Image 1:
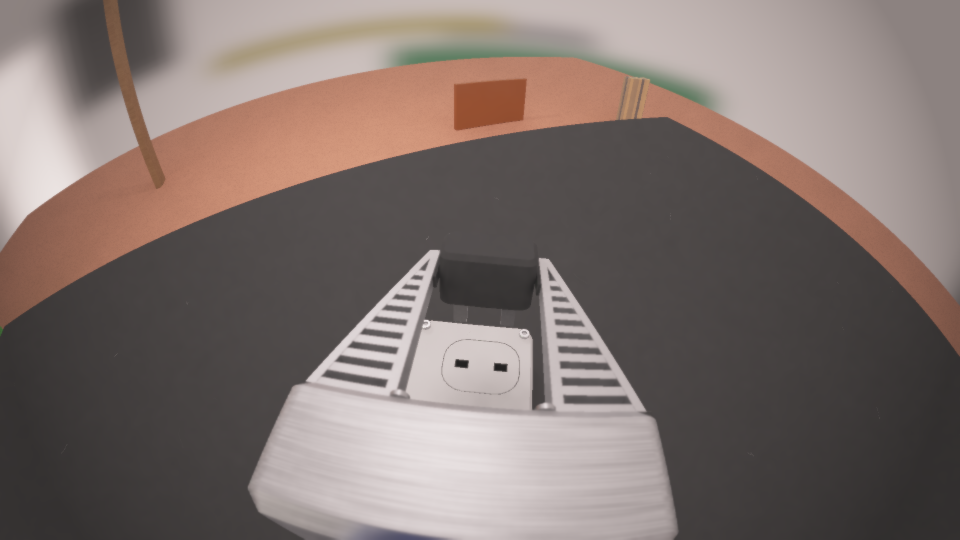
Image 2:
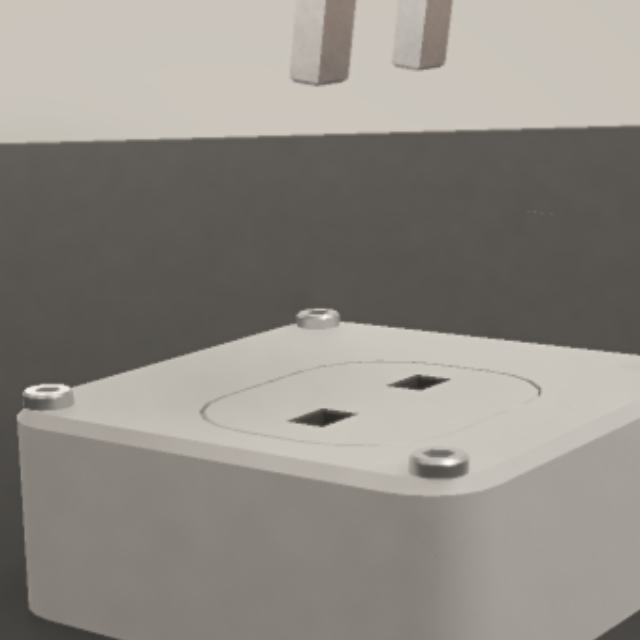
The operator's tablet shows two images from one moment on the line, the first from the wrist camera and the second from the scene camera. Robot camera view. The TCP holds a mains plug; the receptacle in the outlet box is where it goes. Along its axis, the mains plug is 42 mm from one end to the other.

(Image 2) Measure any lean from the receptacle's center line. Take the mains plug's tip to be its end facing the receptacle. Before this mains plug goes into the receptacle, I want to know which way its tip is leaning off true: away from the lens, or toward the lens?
Away from the lens
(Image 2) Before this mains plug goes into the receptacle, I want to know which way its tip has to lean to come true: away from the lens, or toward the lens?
Toward the lens
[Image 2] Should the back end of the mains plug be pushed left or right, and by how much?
Left, 7°
